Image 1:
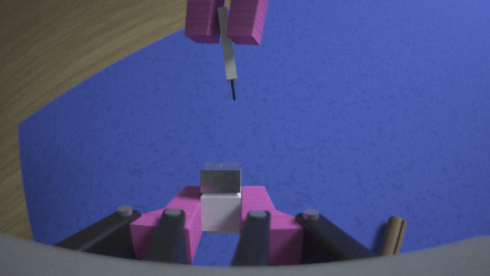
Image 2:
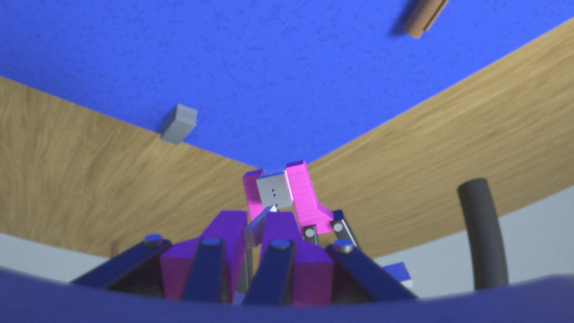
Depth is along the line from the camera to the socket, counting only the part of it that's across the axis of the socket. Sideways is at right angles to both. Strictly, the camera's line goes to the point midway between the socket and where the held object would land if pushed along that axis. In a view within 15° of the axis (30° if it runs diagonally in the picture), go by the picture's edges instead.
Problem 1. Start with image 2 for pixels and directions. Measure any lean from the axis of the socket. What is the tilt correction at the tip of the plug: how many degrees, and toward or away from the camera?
4° away from the camera

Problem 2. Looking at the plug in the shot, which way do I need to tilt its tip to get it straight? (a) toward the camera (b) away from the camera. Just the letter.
b

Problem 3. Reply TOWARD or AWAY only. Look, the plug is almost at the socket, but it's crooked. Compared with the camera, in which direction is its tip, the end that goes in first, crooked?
TOWARD

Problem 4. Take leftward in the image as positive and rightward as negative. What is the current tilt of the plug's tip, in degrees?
-7°

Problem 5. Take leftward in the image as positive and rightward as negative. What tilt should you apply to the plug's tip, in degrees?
7°

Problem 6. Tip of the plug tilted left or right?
Right

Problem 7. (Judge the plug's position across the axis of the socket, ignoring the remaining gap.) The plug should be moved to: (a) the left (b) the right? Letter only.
a

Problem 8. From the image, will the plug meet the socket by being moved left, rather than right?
Yes

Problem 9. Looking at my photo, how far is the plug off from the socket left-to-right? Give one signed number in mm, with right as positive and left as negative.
+4.5 mm
